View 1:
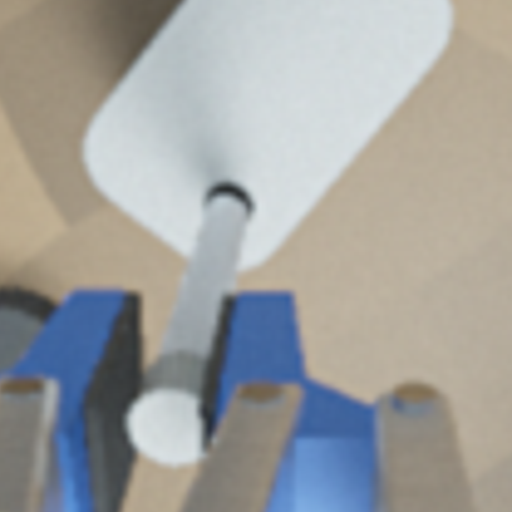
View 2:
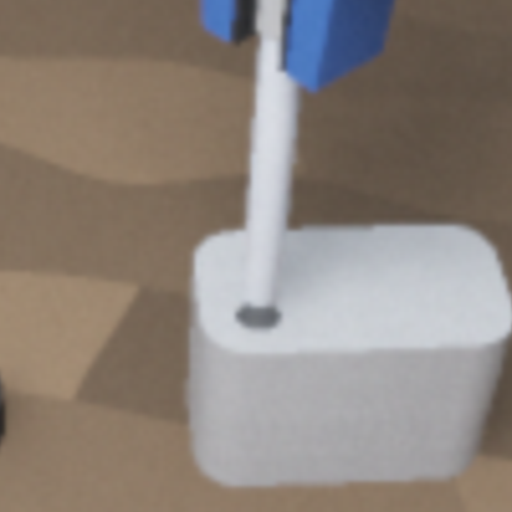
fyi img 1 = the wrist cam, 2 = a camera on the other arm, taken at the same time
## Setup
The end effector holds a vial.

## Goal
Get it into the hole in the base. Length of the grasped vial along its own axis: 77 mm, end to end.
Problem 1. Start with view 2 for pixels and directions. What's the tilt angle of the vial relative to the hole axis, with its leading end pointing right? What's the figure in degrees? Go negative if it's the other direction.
0

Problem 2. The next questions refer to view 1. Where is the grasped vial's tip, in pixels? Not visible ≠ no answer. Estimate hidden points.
(225, 216)

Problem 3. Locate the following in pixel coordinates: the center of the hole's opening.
(228, 206)

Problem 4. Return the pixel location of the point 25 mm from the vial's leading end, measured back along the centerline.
(212, 268)

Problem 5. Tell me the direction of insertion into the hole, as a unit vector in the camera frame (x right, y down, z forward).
[0.00, -0.24, 0.97]

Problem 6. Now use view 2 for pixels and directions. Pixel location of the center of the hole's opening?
(258, 316)

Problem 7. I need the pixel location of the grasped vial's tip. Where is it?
(260, 295)

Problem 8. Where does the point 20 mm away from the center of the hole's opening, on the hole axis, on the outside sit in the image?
(265, 245)

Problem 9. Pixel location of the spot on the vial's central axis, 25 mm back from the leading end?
(268, 203)

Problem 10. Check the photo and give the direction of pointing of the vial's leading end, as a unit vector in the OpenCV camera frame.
[0.02, 0.64, 0.77]

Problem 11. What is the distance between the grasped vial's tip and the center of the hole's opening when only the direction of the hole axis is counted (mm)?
6.1 mm

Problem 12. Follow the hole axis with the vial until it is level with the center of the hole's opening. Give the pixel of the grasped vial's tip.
(258, 316)

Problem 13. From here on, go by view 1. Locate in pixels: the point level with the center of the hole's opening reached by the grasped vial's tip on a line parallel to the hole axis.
(228, 206)
